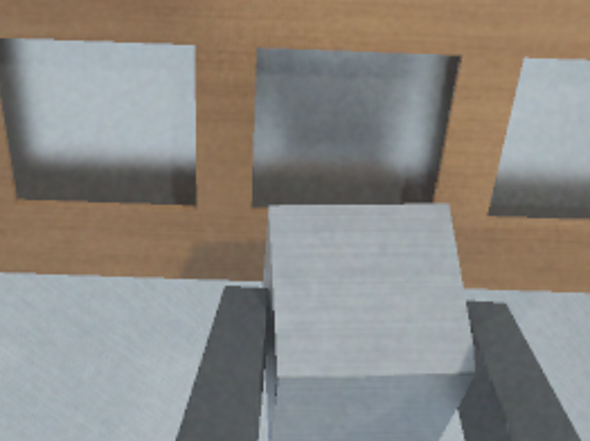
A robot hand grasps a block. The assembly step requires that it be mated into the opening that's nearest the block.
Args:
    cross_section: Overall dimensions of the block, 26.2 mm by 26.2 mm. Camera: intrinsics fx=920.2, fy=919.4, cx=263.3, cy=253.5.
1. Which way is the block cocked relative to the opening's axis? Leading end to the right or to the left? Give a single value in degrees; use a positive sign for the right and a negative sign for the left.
0
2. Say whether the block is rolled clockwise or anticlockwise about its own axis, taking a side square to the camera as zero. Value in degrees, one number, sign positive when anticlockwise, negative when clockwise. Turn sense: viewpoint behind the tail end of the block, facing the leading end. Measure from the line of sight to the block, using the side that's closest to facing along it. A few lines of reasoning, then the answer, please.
Across its leading end, its midline runs from [265, 252] to [431, 250]
Square to the camera, that would run from [265, 259] to [432, 243]
So it's rolled about 10° clockwise
So: -10
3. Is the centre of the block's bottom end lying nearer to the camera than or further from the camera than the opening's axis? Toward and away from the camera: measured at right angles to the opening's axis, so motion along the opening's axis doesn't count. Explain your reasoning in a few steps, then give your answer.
Leading end at [348, 251], opening at [350, 139]
Gap along the axis ≈ 15.0 mm
Pushed straight in, it lands at [343, 195]
Its miss has a component of 55.4 px further from the camera
Scale that way ≈ 5.02 px/mm
Offset = 55.4 / 5.02 = 11.0 mm
So: further
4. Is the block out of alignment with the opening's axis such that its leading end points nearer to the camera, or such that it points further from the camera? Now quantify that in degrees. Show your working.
Leading end at [348, 251]
20 mm back along its center line: [360, 368]
If it were straight, that would be at [356, 341]
The difference has a component of 32.9 px further from the camera
At about 4.94 px/mm, that's 32.9 / 4.94 = 6.7 mm
Its tail end leans asin(6.7 / 20) = 20° that way, so its leading end points nearer to the camera
So: 20° nearer
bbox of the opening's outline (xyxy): [251, 47, 462, 219]
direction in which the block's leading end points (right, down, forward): [-0.04, -0.85, 0.52]
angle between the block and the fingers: 35°
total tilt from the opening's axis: 19°
